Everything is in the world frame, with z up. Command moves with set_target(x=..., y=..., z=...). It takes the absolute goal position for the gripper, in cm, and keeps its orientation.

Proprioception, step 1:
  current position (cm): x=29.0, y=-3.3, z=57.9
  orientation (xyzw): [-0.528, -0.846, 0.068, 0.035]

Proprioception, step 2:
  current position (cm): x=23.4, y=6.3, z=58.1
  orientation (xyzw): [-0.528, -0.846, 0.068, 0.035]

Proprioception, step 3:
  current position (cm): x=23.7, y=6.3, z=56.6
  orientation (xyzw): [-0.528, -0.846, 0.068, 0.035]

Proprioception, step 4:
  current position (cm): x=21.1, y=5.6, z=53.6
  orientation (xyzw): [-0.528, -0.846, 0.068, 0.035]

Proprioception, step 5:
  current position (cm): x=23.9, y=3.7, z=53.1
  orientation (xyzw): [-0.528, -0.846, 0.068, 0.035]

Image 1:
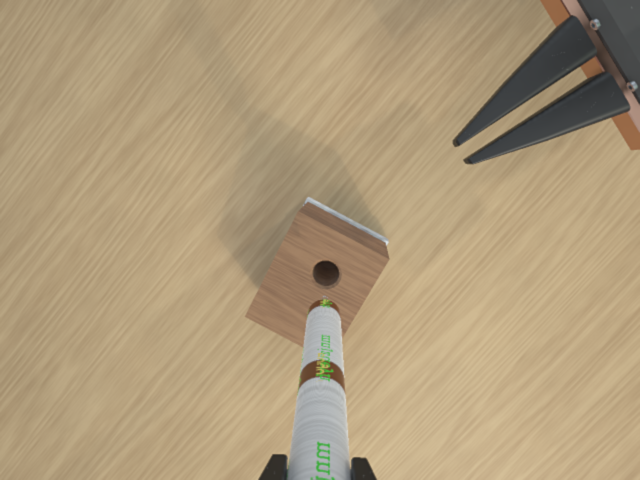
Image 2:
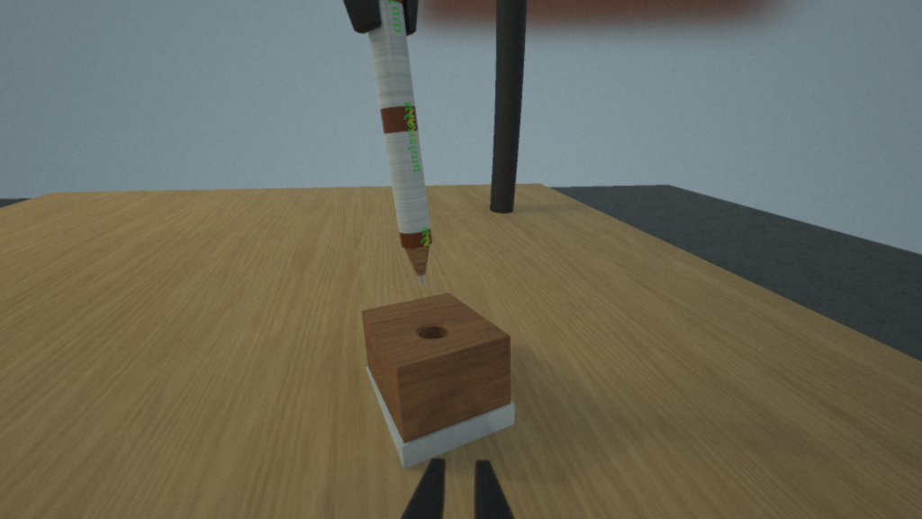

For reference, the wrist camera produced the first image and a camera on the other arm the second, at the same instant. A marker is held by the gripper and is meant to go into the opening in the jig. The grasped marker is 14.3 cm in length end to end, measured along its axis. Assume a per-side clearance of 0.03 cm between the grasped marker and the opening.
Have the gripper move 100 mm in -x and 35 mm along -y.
set_target(x=13.9, y=0.2, z=53.1)
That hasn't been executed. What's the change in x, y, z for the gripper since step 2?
x=0.5, y=-2.6, z=-5.0
